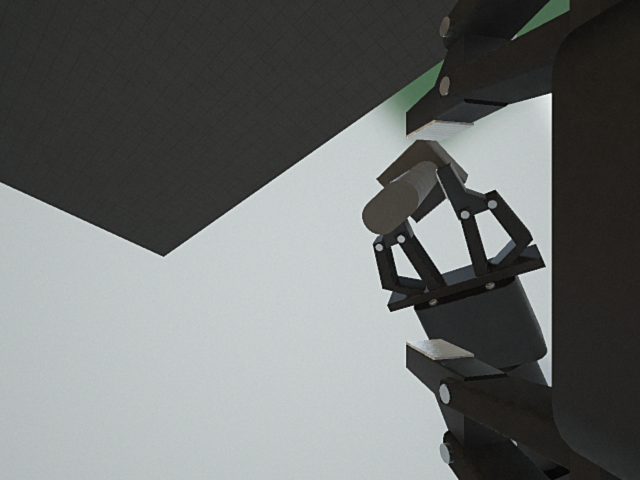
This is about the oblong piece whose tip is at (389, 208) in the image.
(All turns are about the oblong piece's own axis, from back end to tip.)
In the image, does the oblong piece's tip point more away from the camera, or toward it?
toward
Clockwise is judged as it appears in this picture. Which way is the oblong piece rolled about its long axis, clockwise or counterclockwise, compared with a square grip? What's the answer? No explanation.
counterclockwise
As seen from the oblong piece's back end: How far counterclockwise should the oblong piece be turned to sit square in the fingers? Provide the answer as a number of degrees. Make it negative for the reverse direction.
18
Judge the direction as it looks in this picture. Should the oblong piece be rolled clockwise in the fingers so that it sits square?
yes
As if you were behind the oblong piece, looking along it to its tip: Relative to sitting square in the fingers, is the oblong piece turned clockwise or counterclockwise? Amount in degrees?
clockwise, 18 degrees
